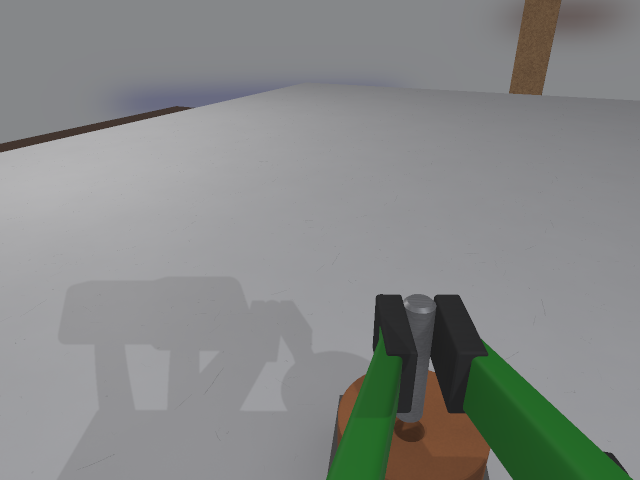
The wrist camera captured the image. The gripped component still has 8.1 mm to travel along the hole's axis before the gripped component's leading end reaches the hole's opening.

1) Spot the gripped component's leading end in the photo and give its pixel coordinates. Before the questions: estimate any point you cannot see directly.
[407, 413]
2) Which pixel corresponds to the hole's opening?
[409, 427]
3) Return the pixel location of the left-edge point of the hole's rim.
[394, 424]
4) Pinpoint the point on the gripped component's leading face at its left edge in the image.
[397, 411]
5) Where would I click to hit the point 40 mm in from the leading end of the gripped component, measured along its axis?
[417, 323]
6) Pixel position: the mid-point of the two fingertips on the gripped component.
[414, 322]
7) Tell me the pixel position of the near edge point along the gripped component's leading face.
[406, 422]
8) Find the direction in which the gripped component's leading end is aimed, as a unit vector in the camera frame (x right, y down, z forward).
[0.01, 0.89, 0.45]
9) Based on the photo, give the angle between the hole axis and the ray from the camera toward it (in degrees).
42.0°
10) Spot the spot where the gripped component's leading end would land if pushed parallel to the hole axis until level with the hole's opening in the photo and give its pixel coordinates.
[406, 429]
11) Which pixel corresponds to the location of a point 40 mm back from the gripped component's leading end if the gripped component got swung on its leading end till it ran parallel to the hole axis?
[418, 323]
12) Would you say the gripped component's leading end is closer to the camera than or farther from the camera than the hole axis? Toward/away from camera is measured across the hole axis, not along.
closer
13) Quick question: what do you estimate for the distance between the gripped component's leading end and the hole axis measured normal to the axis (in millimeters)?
1.6 mm
